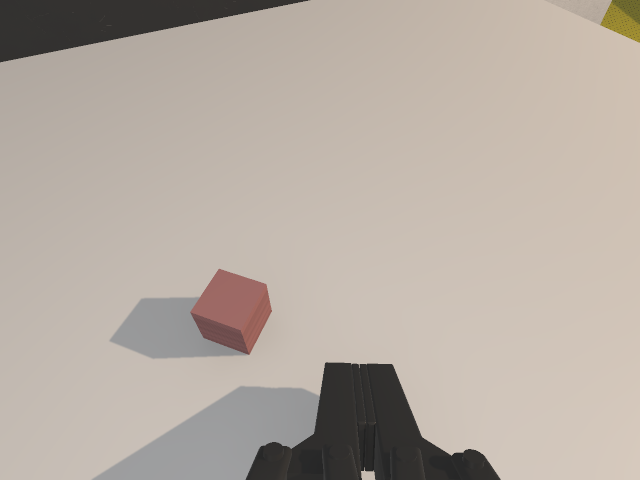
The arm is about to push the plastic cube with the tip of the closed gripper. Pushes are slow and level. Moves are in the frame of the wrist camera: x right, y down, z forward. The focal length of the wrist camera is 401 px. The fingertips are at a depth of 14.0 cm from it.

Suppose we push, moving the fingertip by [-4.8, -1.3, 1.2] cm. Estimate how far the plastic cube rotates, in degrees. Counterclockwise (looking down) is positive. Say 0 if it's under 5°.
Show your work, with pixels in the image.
The push goes from [358, 383] to [229, 336].
In the image, it goes mostly left.
The center of mass is at [234, 311].
The push's line passes below the center of mass.
Pushing left, below the center of mass, turns it clockwise.
Answer: -51
